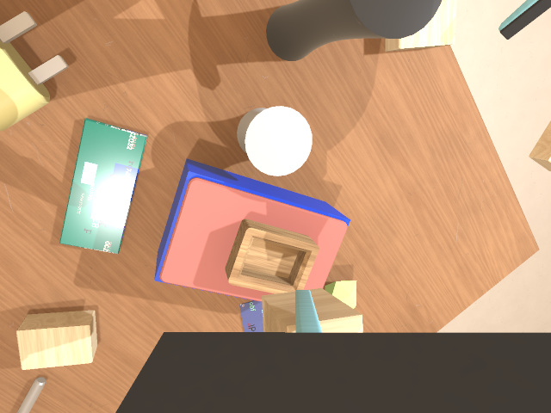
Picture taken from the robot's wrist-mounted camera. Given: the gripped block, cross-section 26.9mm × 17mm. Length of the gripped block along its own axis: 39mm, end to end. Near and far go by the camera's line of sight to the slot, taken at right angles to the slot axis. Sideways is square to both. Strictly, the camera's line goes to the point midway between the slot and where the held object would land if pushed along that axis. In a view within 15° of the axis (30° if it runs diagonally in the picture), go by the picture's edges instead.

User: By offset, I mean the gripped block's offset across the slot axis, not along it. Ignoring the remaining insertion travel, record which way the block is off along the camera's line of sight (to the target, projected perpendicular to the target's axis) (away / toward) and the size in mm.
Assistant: Away, 2 mm
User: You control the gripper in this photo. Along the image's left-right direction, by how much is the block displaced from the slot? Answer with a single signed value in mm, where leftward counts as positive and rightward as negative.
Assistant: +3 mm
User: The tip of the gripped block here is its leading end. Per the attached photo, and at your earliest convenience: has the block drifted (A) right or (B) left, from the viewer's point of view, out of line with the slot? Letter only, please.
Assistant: B
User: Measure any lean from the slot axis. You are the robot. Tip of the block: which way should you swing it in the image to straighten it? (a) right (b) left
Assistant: a
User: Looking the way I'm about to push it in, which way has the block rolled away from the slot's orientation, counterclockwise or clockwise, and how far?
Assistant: Counterclockwise, 20°.
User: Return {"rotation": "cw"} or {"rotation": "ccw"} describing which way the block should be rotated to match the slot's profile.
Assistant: {"rotation": "cw"}
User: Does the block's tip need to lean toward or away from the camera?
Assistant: It needs to lean toward the camera.
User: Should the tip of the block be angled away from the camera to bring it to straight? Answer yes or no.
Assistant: no
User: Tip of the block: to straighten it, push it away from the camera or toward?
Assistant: Toward
